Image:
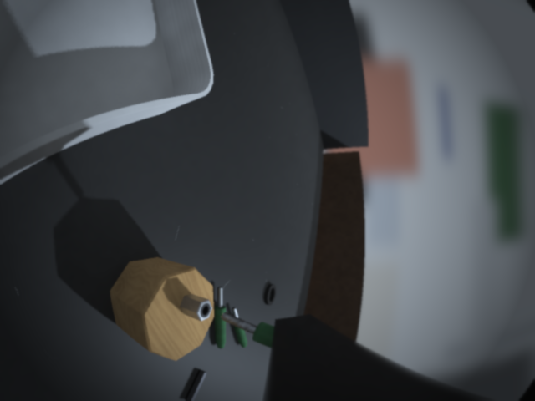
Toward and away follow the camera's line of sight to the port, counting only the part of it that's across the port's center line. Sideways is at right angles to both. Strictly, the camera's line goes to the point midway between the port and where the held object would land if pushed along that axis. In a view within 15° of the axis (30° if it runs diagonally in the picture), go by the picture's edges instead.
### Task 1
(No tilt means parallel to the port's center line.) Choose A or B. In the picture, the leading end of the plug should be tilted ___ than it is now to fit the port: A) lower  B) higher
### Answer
A

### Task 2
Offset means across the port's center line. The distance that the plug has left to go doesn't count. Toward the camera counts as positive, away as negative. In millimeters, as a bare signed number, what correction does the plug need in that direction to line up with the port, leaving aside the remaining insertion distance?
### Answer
3.9

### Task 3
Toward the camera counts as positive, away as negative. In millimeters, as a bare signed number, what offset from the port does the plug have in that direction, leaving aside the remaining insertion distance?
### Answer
-3.9

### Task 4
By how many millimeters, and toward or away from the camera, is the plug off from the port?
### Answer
3.9 mm away from the camera.
